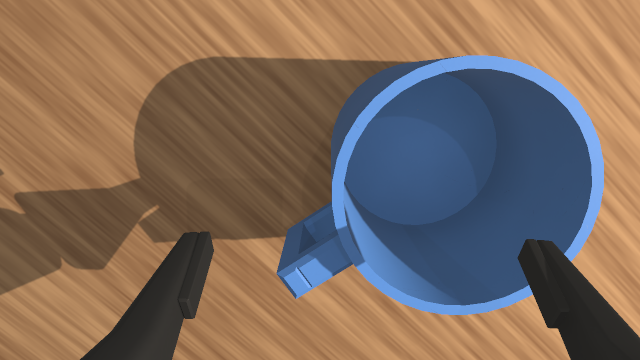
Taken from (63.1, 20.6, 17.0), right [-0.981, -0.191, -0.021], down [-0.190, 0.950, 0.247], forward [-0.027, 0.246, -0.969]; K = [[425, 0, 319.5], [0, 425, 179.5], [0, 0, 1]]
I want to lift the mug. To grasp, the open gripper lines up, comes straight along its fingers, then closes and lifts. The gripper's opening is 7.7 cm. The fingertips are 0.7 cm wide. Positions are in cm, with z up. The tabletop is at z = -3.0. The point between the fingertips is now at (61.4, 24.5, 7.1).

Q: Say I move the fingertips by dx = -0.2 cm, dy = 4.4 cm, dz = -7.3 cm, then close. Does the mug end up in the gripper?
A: No

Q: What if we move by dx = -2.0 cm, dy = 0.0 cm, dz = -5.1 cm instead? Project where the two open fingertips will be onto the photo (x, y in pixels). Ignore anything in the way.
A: (303, 197) and (512, 201)

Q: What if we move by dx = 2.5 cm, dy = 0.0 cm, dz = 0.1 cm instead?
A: (113, 223) and (424, 230)

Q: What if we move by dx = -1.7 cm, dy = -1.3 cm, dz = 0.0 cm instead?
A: (289, 206) and (606, 213)

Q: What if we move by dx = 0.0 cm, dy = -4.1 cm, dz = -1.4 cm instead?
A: (247, 74) and (546, 79)

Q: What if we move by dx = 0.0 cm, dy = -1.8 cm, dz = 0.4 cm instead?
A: (218, 176) and (552, 183)

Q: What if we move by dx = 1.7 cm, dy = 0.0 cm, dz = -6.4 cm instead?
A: (214, 170) and (408, 174)
